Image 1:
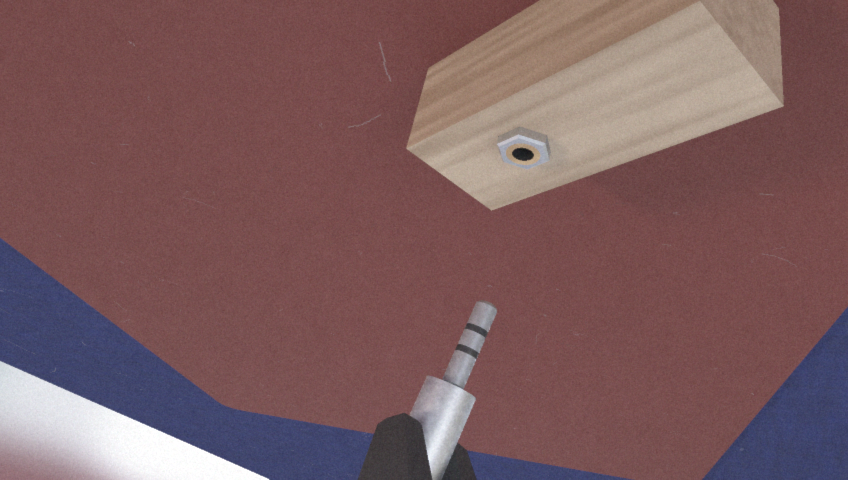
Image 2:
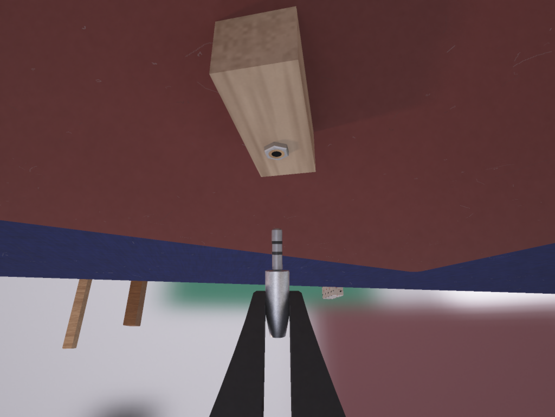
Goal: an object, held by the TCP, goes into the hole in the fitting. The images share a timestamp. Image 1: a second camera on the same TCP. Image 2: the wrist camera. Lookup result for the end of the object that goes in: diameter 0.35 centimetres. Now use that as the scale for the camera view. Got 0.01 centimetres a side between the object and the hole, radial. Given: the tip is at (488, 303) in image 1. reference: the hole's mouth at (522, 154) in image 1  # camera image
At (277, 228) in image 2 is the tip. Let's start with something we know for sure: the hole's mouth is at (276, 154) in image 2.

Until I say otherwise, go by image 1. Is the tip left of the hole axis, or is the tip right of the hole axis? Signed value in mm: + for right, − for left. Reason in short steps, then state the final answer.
Tip at (488, 303), hole at (522, 154)
Gap along the axis ≈ 28.4 mm
Pushed straight in, it lands at (514, 156)
Its miss has a component of 7.7 px left
Scale that way ≈ 5.81 px/mm
Offset = 7.7 / 5.81 = 1.3 mm
Answer: -1.3

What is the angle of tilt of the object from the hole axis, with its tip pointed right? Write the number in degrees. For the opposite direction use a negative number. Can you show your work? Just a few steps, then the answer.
Tip at (488, 303)
20 mm back along its center line: (434, 425)
If it were straight, that would be at (464, 431)
The difference has a component of 31.5 px left
At about 6.98 px/mm, that's 31.5 / 6.98 = 4.5 mm
Its rear end leans asin(4.5 / 20) = 13° that way, so its tip points right
Answer: 13

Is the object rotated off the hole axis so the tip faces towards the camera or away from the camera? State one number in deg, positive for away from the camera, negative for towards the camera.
-10

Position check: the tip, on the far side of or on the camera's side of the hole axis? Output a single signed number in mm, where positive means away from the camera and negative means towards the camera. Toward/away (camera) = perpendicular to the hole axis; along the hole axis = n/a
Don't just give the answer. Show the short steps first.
Image 1: tip at (488, 303), hole at (522, 154)
Image 2: tip at (277, 228), hole at (276, 154)
Let g be the gap along the axis, d the offset away from image 1's camera, and s the offset to the right in image 1
s ≈ -1.3 mm
In image 1 it looks 23.4 mm out along the axis: 0.8 g + 0.6 d = 23.4
In image 2 it looks 0.2 mm across the axis (right is positive): 0.82 d + 0.58 s = 0.2
Solving: g = 28.4 mm, d = 1.2 mm
Answer: 1.2

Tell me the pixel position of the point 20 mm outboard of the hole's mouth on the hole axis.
(505, 254)

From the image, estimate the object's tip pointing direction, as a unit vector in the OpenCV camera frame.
[0.42, -0.86, 0.28]

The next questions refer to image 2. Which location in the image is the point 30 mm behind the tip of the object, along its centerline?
(277, 320)

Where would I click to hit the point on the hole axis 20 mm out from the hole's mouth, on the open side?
(276, 203)

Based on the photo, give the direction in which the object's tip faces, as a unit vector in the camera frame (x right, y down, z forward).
[-0.01, -0.99, 0.11]

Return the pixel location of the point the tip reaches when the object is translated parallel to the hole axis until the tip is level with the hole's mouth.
(277, 156)
